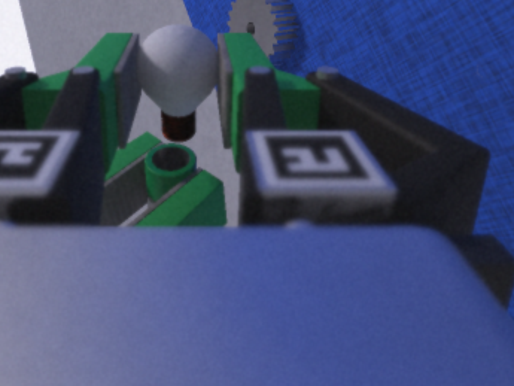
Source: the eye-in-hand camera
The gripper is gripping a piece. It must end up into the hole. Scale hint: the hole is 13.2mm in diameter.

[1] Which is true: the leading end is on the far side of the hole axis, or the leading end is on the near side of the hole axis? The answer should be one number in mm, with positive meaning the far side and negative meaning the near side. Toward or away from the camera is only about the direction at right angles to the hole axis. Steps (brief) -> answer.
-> Leading end at (178, 131), hole at (170, 158)
Gap along the axis ≈ 7.7 mm
Pushed straight in, it lands at (179, 149)
Its miss has a component of 8.9 px to the far side
Scale that way ≈ 1.81 px/mm
Offset = 8.9 / 1.81 = 4.9 mm
Answer: 4.9

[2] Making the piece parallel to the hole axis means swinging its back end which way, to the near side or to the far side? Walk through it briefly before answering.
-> Leading end at (178, 131)
30 mm back along its center line: (177, 59)
If it were straight, that would be at (177, 52)
The difference has a component of 5.8 px to the near side
At about 1.42 px/mm, that's 5.8 / 1.42 = 4.1 mm
Its back end leans asin(4.1 / 30) = 8° that way, so its leading end points to the far side
Answer: far side

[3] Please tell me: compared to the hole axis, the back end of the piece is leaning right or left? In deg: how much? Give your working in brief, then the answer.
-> Leading end at (178, 131)
30 mm back along its center line: (177, 59)
If it were straight, that would be at (177, 52)
The difference has a component of 0.3 px right
At about 3.22 px/mm, that's 0.3 / 3.22 = 0.1 mm
Its back end leans asin(0.1 / 30) = 0° that way
Answer: 0°

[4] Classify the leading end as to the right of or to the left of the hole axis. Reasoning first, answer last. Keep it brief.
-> Leading end at (178, 131), hole at (170, 158)
Gap along the axis ≈ 7.7 mm
Pushed straight in, it lands at (179, 149)
Its miss has a component of 8.4 px right
Scale that way ≈ 2.88 px/mm
Offset = 8.4 / 2.88 = 2.9 mm
Answer: right
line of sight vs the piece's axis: 47°
